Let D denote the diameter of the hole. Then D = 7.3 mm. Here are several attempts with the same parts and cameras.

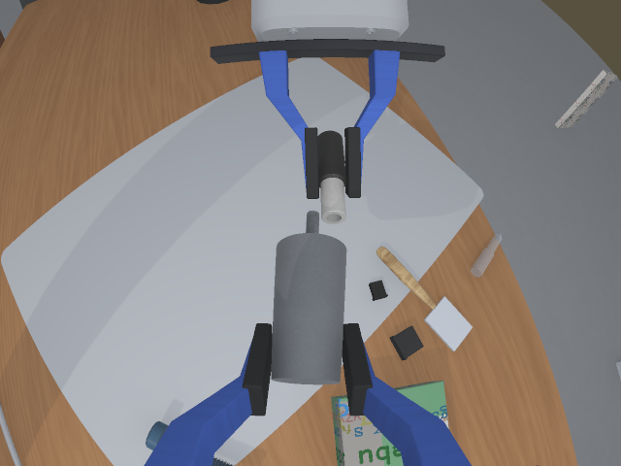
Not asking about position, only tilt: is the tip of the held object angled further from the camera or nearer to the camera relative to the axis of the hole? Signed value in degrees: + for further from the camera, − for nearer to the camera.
0
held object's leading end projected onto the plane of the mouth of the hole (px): (313, 212)
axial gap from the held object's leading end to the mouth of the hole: 0.9 mm

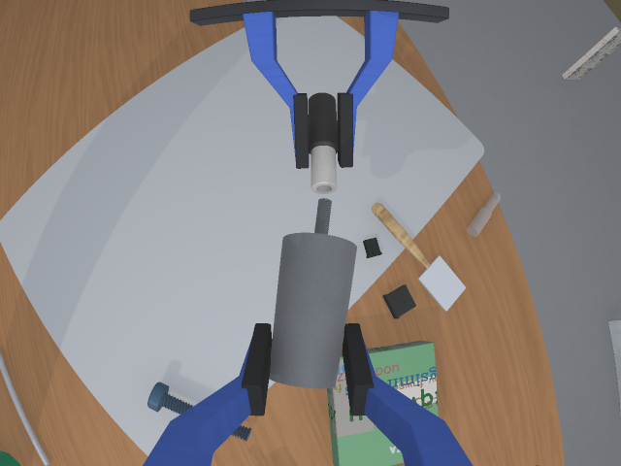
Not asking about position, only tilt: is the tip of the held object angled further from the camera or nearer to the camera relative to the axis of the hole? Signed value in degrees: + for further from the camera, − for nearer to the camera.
-2
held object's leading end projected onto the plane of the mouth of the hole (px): (324, 180)
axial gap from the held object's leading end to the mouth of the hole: 10.1 mm
